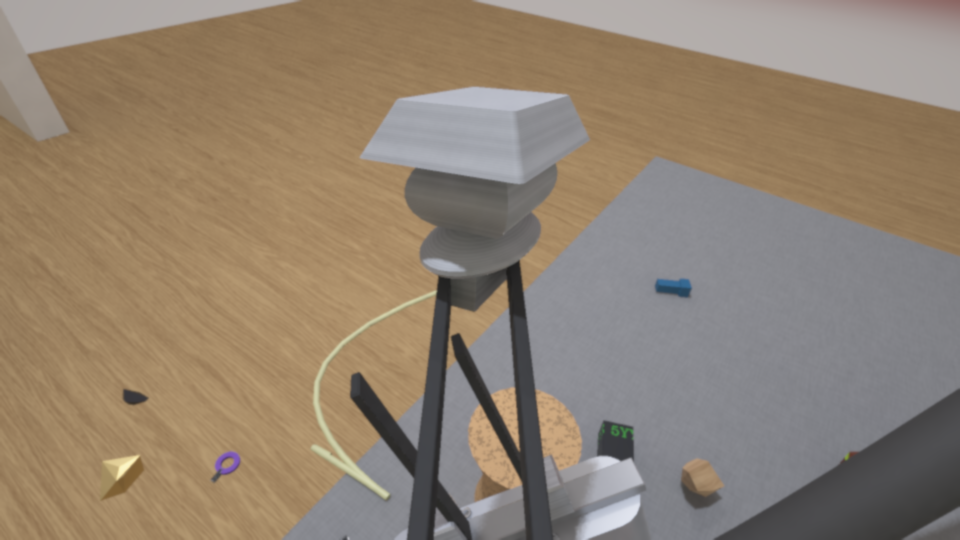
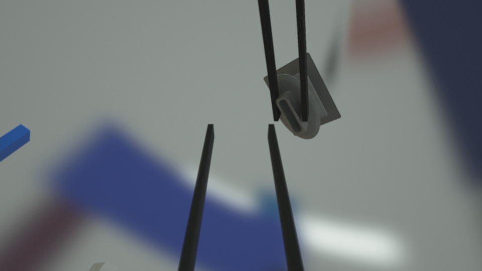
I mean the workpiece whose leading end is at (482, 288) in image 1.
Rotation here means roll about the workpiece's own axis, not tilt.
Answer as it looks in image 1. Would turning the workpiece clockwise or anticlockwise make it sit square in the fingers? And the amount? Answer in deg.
anticlockwise, 25 degrees

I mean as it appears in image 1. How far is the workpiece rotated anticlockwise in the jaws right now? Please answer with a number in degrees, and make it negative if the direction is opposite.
-25
